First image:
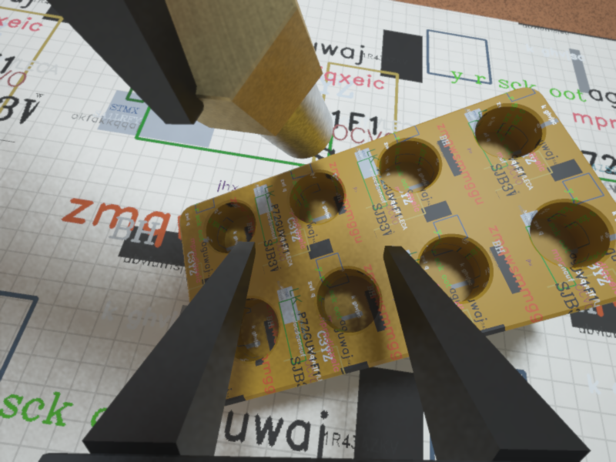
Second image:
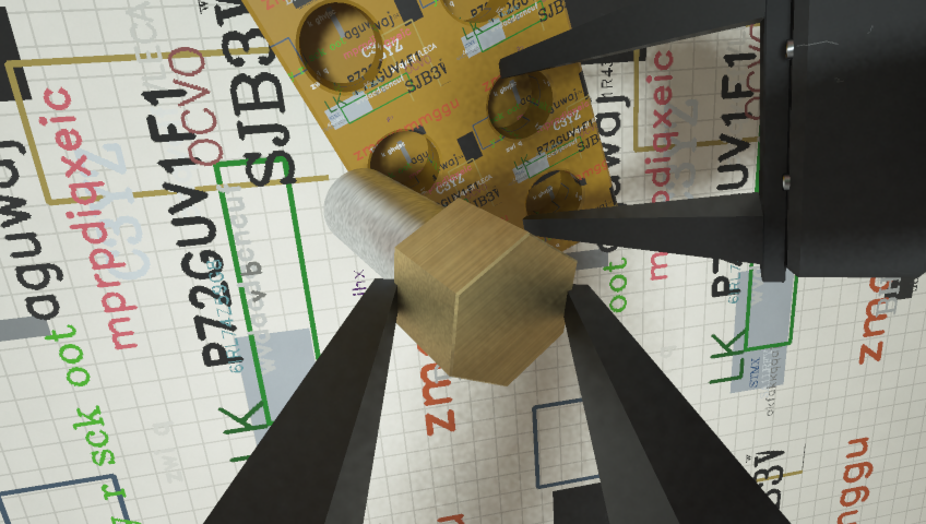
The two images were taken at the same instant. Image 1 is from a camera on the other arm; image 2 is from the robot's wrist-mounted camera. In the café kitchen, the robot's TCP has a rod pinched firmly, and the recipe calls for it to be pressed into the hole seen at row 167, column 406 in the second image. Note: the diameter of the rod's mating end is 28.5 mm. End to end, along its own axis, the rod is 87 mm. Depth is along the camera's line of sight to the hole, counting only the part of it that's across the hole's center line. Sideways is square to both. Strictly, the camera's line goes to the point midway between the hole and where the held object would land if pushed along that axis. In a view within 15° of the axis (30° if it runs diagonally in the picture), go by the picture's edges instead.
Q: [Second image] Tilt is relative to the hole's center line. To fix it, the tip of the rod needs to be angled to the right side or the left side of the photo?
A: It needs to be angled to the right side.
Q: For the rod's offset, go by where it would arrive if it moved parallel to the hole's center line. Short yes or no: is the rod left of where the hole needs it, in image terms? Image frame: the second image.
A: Yes
